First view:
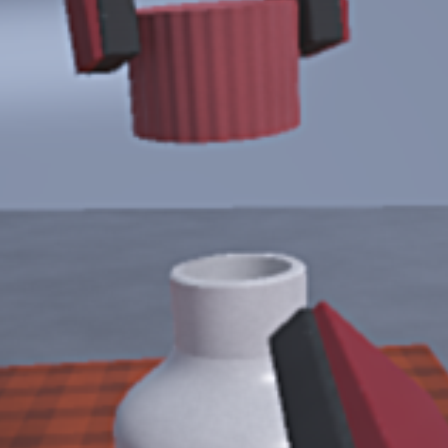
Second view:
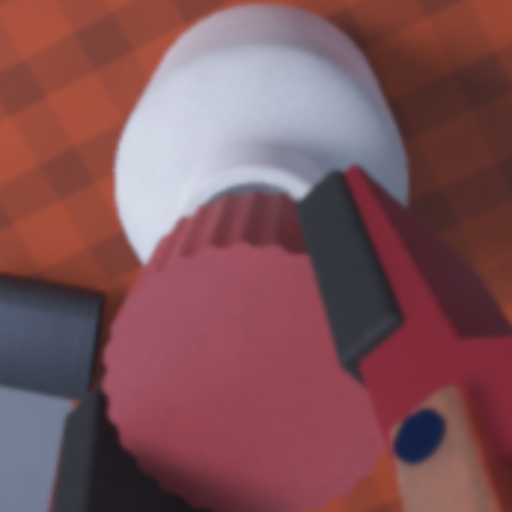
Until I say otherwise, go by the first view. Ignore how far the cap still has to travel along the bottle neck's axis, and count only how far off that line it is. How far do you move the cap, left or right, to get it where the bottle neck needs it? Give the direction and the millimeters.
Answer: 3 mm right

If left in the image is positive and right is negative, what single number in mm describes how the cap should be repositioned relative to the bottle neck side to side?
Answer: -3 mm

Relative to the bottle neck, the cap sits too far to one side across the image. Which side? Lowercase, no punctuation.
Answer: left

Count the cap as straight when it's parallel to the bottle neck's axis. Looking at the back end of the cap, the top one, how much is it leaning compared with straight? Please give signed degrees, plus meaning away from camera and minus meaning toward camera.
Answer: -5.3°

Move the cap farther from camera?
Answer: Yes

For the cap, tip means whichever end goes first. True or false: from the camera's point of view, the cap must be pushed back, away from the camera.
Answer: True
